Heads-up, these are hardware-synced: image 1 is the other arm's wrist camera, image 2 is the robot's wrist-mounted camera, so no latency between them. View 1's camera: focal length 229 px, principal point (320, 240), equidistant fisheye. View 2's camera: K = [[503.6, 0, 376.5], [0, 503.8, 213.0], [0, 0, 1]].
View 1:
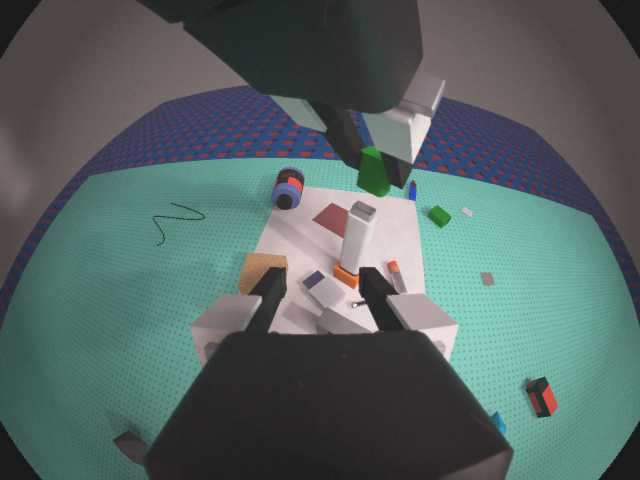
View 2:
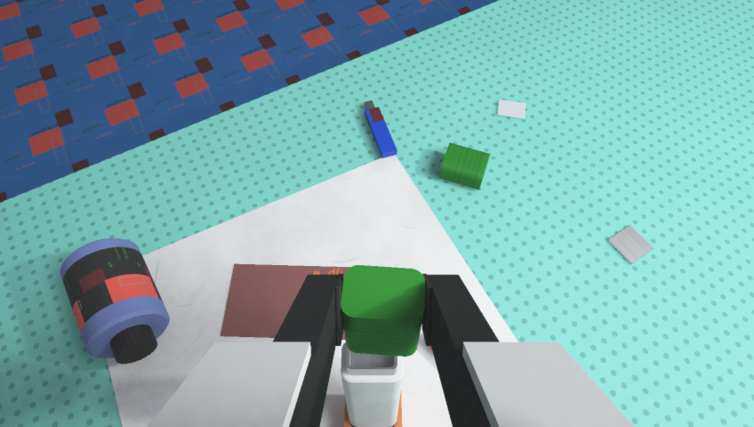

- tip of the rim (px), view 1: (364, 208)
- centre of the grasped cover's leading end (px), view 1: (373, 187)
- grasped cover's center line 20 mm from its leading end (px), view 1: (377, 168)
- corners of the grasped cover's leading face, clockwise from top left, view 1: (354, 185), (365, 177), (391, 190), (381, 199)
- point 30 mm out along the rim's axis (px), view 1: (369, 182)
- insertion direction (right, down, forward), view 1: [-0.04, 0.67, 0.74]
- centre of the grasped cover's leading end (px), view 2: (382, 330)
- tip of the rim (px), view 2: (371, 353)
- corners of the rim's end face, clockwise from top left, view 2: (347, 338), (396, 338), (397, 369), (345, 369)
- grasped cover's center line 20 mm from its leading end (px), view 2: (383, 309)
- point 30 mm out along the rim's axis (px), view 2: (371, 326)
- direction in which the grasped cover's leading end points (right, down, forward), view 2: [0.00, 0.58, 0.82]
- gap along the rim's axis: 26.4 mm
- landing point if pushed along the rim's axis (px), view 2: (382, 354)
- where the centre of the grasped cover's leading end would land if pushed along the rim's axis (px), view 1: (368, 210)
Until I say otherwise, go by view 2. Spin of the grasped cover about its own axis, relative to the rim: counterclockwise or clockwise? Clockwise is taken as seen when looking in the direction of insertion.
clockwise
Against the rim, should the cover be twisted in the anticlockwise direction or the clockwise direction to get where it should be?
anticlockwise
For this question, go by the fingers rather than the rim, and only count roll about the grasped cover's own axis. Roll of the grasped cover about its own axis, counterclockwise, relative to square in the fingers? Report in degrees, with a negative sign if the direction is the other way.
-4
